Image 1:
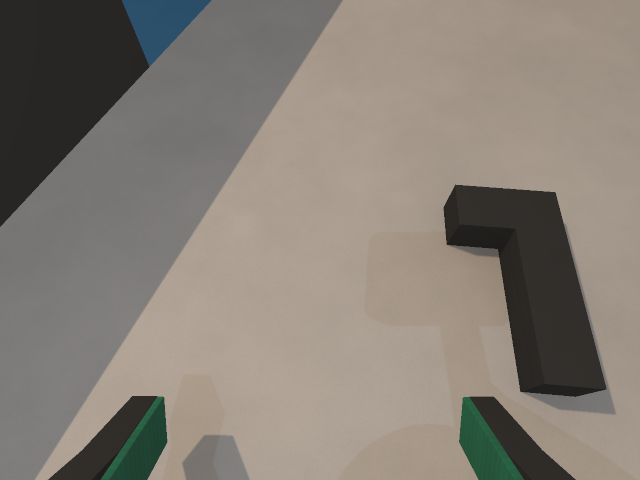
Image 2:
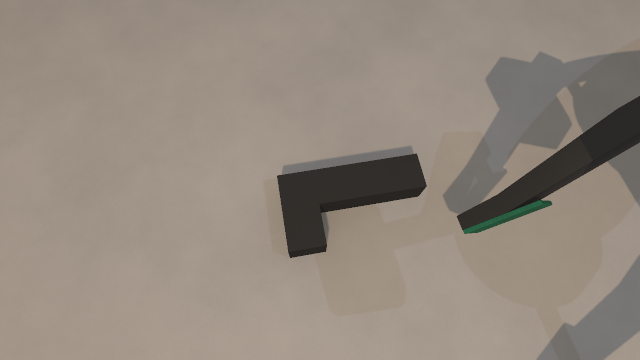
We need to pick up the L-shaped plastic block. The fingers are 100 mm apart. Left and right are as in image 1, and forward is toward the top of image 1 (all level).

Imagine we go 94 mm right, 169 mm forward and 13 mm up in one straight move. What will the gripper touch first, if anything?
Nothing
